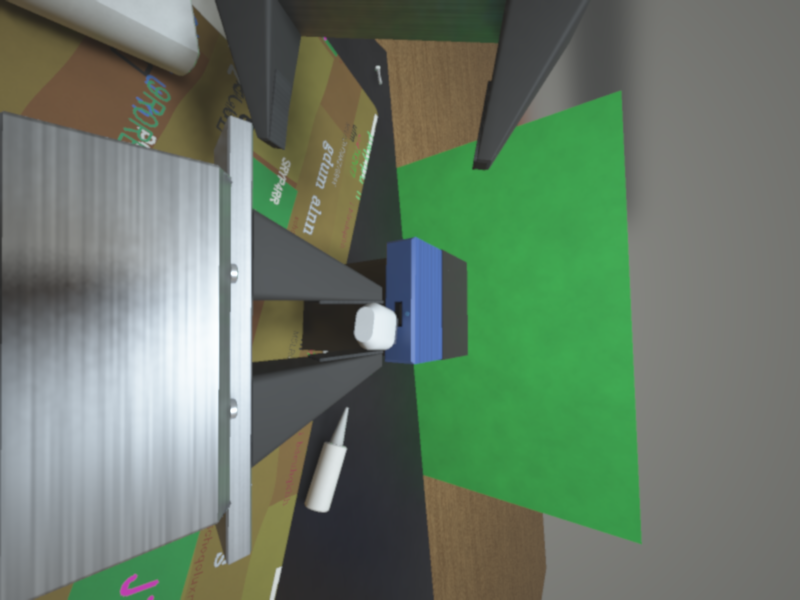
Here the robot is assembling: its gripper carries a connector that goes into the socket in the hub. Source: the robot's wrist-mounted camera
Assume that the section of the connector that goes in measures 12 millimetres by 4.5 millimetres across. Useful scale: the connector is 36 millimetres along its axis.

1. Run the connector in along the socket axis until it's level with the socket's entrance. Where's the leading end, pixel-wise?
[396, 331]

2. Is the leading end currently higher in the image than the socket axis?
No

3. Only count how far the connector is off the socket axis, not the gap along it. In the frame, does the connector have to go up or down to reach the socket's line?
It has to go up in the frame.

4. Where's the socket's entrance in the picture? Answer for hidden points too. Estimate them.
[398, 314]

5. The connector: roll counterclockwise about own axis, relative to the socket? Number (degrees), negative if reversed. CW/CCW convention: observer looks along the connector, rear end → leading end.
-3.3

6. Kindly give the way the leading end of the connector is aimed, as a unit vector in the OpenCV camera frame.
[0.26, 0.17, 0.95]

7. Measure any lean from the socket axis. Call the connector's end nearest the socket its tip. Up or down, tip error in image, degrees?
Down 4.8°

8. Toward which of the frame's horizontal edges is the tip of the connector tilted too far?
Toward the bottom edge

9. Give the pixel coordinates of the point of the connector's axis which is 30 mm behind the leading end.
[370, 325]

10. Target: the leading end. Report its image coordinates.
[392, 331]

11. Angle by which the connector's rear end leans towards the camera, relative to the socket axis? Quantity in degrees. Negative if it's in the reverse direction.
+18.3

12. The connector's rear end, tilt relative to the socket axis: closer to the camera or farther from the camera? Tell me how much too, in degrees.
Closer, 18.3°

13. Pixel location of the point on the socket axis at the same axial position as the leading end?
[393, 313]

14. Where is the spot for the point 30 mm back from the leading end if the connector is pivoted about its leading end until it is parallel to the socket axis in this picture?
[348, 331]

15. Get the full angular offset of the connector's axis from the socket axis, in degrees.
18.9°
